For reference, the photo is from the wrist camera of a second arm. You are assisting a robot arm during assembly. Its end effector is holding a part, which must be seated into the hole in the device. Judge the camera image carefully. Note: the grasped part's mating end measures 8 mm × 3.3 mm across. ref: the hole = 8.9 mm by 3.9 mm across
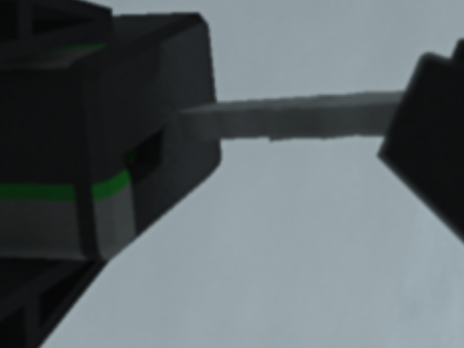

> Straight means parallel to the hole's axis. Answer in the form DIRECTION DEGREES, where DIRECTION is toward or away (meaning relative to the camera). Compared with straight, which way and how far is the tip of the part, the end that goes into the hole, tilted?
away 10
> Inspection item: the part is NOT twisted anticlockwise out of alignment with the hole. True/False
True
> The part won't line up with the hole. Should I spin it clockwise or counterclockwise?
Spin it 9° counterclockwise.
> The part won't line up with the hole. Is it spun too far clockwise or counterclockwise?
It's spun 9° too far clockwise.
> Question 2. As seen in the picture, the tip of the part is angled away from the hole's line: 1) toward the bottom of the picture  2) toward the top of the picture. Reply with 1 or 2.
1
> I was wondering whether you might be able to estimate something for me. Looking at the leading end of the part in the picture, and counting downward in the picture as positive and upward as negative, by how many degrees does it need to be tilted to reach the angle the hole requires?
-2°
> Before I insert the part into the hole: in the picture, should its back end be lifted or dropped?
Dropped
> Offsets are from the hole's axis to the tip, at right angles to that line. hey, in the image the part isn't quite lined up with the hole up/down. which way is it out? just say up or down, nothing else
up
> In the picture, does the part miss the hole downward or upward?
It misses upward in the picture.
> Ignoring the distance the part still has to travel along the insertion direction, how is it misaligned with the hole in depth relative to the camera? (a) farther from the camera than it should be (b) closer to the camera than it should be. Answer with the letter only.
a
